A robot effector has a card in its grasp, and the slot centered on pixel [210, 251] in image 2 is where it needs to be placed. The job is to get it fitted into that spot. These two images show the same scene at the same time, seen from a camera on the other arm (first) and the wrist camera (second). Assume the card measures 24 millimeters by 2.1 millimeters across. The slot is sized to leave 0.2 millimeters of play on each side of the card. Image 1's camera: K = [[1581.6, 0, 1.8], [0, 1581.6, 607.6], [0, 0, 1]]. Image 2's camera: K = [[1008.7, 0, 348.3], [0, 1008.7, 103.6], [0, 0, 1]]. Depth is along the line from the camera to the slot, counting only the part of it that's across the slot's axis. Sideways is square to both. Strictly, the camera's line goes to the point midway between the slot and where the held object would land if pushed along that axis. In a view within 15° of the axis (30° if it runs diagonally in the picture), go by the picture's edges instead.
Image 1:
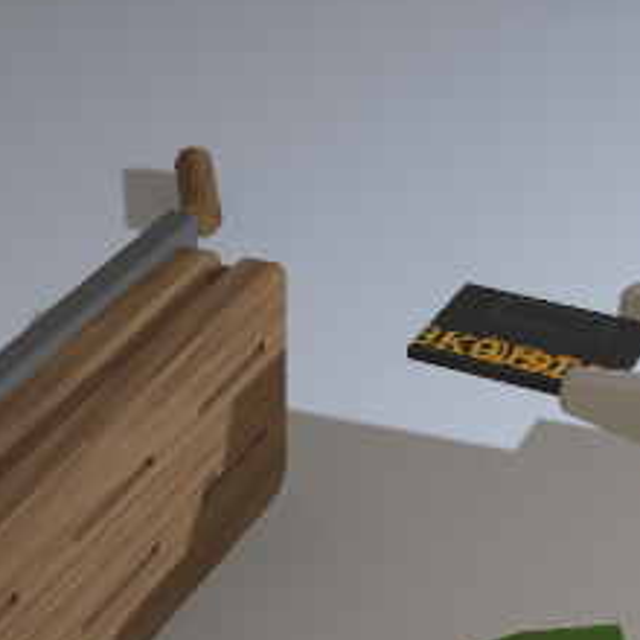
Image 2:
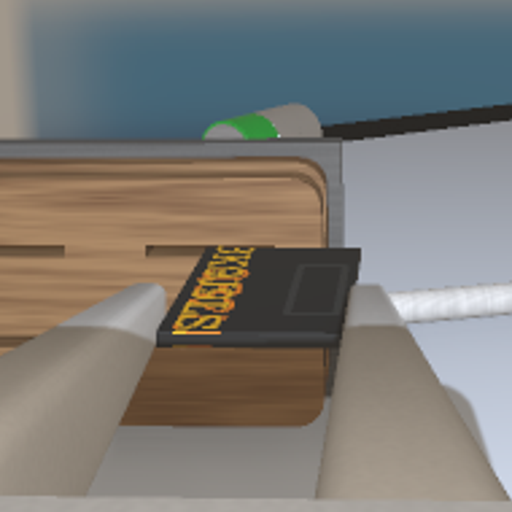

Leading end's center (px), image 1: [436, 319]
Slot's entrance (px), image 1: [232, 378]
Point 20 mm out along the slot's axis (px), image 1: [341, 402]
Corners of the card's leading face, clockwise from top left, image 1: [466, 282], [464, 293], [405, 358], [406, 346]
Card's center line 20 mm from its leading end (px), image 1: [556, 347]
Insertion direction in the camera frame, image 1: [-0.83, -0.27, 0.49]
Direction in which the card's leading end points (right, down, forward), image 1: [-0.82, -0.32, 0.48]
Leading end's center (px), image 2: [283, 253]
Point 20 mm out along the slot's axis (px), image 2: [189, 287]
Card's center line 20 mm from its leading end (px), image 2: [264, 303]
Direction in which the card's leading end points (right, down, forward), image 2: [0.06, -0.20, 0.98]
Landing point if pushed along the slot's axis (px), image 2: [300, 206]
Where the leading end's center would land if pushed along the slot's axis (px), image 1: [276, 288]

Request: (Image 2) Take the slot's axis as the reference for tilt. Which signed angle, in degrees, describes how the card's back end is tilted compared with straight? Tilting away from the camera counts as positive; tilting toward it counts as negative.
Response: +3°

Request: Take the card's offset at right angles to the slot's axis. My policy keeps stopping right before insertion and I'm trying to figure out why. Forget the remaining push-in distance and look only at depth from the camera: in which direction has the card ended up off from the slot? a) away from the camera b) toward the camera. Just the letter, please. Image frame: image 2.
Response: b

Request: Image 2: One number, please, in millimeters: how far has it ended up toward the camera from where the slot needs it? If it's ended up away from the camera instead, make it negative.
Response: +15.3 mm
